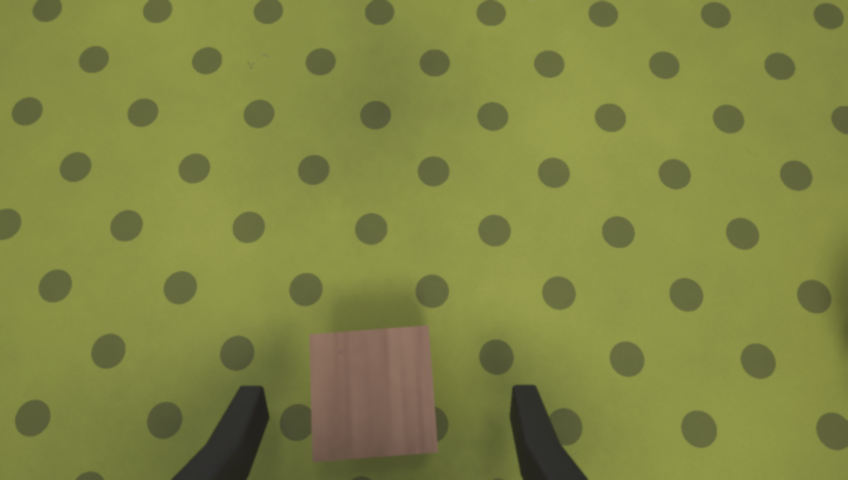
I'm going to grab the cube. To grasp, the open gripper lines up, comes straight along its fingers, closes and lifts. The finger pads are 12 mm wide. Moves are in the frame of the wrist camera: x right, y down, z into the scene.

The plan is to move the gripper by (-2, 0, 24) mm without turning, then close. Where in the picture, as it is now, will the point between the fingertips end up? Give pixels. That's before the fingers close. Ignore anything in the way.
(386, 376)

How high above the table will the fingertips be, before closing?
10 mm

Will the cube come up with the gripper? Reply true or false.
true
